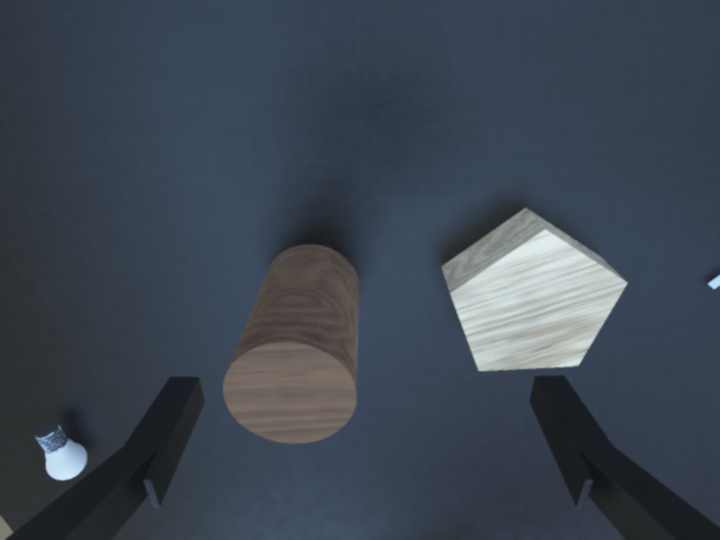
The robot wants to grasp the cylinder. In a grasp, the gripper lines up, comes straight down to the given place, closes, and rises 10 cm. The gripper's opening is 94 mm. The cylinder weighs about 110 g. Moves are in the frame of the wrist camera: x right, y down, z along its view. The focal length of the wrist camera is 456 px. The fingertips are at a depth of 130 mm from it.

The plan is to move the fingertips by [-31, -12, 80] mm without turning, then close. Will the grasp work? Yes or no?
Yes

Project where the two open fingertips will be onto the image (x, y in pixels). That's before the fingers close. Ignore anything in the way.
[196, 317] and [399, 316]

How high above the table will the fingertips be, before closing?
46 mm

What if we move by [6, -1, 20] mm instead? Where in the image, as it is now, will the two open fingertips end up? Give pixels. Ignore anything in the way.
[242, 369] and [527, 368]

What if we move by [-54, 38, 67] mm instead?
[132, 436] and [348, 436]

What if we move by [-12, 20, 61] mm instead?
[225, 398] and [449, 397]
